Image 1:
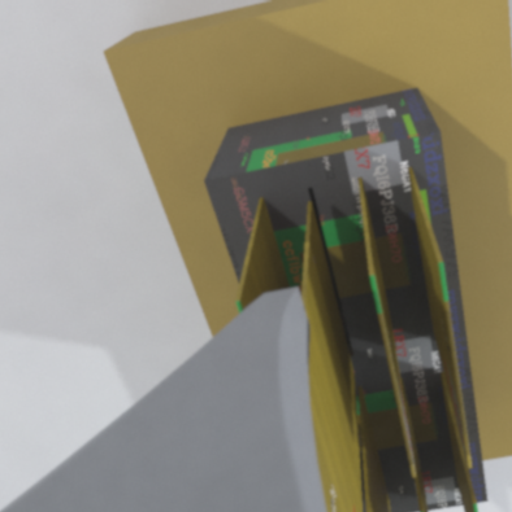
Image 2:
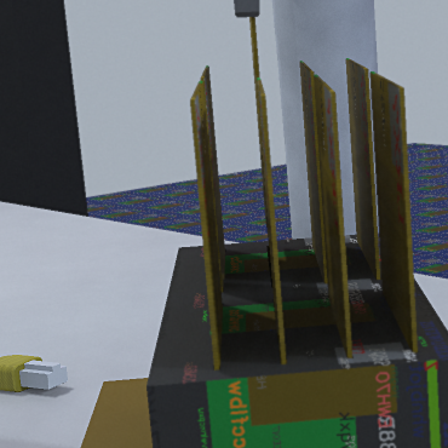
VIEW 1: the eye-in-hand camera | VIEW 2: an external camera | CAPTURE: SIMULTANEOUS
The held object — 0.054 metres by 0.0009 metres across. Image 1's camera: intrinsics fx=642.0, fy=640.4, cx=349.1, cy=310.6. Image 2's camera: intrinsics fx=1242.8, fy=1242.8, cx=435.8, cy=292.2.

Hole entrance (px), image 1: [332, 278]
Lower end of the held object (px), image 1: [333, 294]
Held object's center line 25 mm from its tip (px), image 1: [334, 348]
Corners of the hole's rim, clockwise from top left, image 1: [308, 191], [313, 190], [353, 353], [349, 353]
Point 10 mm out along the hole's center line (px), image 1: [332, 296]
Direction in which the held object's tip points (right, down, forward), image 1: [-0.03, -0.53, 0.85]
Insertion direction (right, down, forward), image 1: [-0.03, -0.53, 0.85]
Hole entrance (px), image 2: [271, 265]
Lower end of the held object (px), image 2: [269, 232]
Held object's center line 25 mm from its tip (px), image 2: [261, 138]
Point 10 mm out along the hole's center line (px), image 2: [268, 228]
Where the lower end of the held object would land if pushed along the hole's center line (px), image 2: [271, 265]
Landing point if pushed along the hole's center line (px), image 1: [332, 278]
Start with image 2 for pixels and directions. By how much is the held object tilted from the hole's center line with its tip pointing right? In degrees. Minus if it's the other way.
0.0
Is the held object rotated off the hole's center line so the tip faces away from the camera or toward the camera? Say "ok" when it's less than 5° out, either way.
ok
